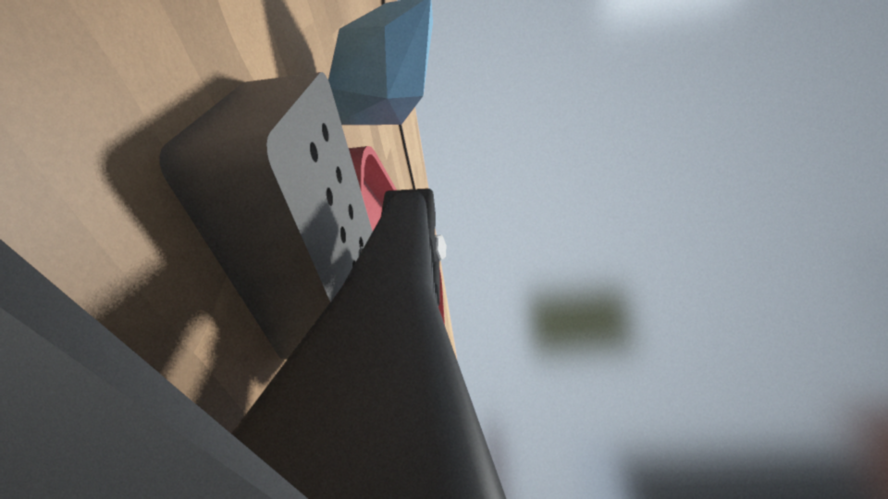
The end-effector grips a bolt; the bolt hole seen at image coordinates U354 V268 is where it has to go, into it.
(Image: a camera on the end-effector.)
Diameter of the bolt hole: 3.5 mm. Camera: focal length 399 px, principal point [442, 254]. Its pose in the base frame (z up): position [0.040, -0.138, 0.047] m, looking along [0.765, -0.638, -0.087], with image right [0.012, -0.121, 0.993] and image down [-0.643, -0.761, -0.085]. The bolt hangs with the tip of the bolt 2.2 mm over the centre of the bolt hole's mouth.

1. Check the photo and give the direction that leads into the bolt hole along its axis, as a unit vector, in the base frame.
[0.00, 0.00, -1.00]

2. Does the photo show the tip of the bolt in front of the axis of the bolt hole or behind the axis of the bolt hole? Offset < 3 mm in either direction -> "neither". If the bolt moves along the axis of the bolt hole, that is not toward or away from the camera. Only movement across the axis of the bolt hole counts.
neither

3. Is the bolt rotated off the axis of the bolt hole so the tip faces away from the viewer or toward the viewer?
away

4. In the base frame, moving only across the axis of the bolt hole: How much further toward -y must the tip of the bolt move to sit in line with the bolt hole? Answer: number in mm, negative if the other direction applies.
3.1

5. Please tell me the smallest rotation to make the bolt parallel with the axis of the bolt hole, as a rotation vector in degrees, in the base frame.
[10, 13, 0]

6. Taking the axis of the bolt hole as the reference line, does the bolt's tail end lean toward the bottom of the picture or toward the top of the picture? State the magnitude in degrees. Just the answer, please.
0°

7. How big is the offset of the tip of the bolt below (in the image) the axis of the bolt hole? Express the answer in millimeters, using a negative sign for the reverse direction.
-2.8

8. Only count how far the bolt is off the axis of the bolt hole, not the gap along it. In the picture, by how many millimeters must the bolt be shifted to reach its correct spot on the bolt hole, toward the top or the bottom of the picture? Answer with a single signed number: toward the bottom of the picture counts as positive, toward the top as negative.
+2.8 mm

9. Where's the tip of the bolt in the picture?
[361, 254]

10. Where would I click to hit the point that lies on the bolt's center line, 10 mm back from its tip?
[405, 250]

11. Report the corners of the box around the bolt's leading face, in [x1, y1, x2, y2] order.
[357, 247, 365, 261]

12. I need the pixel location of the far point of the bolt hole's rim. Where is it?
[357, 267]

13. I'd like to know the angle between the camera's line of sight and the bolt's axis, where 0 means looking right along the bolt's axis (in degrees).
58

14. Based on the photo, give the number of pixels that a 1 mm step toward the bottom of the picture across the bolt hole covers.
4.7

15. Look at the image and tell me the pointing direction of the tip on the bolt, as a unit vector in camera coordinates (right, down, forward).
[-0.93, 0.07, 0.36]

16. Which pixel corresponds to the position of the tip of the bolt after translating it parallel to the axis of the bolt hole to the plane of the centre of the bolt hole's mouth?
[351, 255]

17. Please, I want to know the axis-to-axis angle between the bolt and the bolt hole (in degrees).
16
